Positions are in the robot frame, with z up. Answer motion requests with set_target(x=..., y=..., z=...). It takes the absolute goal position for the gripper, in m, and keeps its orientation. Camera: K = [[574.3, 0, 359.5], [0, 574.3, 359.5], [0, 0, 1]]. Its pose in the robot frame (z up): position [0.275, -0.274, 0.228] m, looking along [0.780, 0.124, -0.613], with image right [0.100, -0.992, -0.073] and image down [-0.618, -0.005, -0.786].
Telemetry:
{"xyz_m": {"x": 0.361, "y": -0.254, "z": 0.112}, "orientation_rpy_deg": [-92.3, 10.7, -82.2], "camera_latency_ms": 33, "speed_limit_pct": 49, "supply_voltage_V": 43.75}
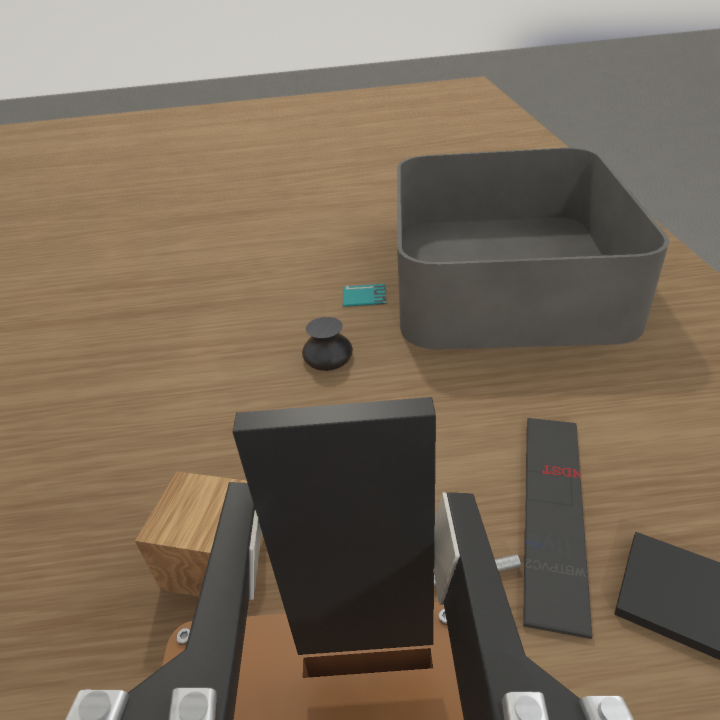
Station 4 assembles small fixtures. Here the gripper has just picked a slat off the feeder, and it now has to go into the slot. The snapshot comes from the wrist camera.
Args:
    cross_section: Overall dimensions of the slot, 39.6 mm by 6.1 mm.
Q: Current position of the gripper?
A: {"x": 0.361, "y": -0.254, "z": 0.112}
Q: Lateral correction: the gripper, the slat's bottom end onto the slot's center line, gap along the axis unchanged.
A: set_target(x=0.361, y=-0.254, z=0.112)
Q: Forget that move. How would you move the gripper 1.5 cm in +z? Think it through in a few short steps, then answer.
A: Now at {"x": 0.361, "y": -0.254, "z": 0.112}
Move by {"x": 0.000, "y": 0.000, "z": 0.015}
x: 0.361 + 0.000 = 0.361
y: -0.254 + 0.000 = -0.254
z: 0.112 + 0.015 = 0.127
Answer: set_target(x=0.361, y=-0.254, z=0.127)
